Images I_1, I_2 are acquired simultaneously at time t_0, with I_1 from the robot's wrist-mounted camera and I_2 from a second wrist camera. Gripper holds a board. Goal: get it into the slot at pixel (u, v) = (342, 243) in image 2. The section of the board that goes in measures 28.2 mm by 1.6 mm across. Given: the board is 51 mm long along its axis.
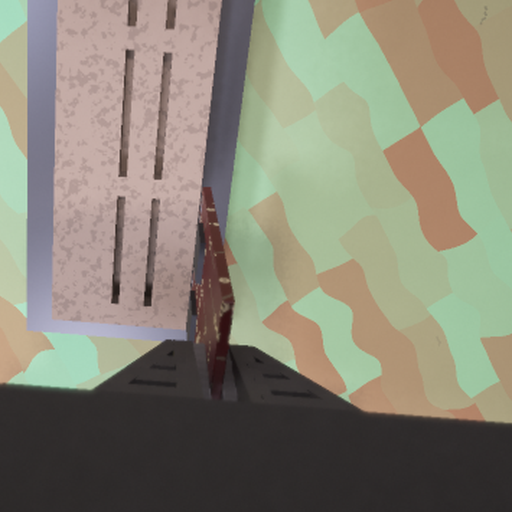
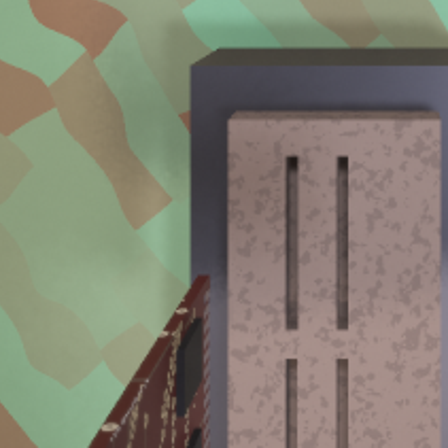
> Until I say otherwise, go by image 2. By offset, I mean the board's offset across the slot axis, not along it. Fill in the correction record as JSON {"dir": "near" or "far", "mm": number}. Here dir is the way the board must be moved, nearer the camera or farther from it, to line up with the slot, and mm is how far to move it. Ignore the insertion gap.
{"dir": "near", "mm": 15.6}

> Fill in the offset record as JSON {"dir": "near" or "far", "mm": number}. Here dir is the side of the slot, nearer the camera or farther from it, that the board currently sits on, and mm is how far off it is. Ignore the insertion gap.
{"dir": "far", "mm": 15.6}

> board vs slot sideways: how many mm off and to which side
13.8 mm, left

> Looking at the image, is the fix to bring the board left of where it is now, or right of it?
The fix is to bring it right.
